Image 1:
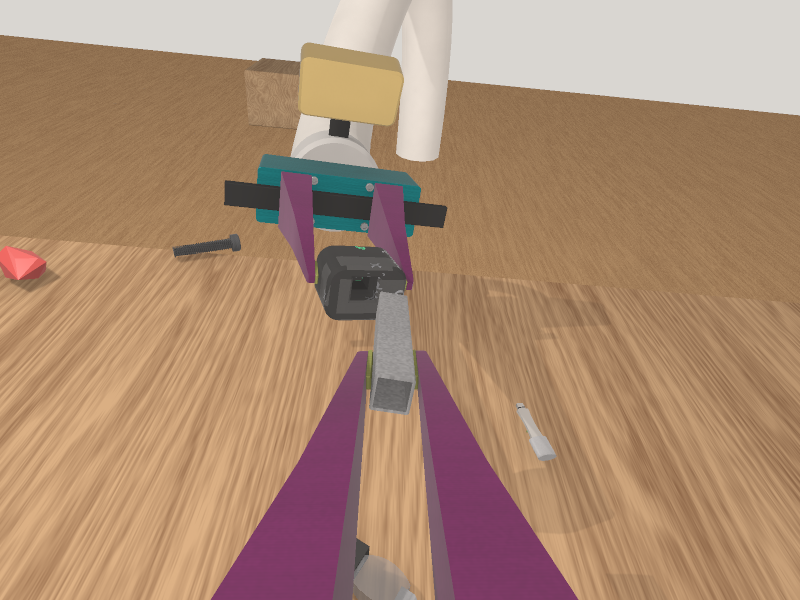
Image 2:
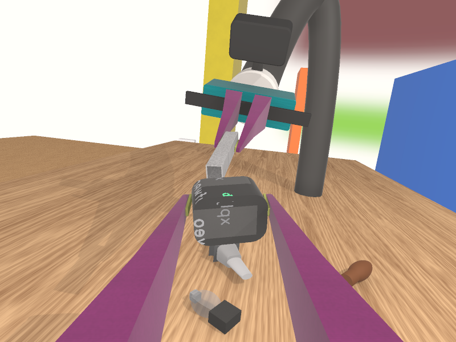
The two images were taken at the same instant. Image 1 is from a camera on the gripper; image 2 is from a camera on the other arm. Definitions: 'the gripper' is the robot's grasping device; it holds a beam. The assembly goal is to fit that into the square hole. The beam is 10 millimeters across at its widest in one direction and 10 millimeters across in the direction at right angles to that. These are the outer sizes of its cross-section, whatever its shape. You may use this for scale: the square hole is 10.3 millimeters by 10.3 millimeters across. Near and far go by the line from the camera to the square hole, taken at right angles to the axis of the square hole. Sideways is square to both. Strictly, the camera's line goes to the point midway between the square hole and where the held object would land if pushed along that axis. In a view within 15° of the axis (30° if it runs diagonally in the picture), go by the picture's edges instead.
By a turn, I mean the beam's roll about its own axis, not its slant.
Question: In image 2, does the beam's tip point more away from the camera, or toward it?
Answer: Toward
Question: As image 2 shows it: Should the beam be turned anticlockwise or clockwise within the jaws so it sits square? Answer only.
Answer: Clockwise
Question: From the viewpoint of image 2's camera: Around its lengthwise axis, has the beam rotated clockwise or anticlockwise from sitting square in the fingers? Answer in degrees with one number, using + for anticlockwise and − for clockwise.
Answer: 10.4
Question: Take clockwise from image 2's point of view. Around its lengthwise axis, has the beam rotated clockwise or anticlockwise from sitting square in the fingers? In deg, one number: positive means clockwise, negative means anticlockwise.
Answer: -10.4
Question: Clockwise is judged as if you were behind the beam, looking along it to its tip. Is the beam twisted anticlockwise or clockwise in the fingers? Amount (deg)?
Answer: Clockwise, 10.4°
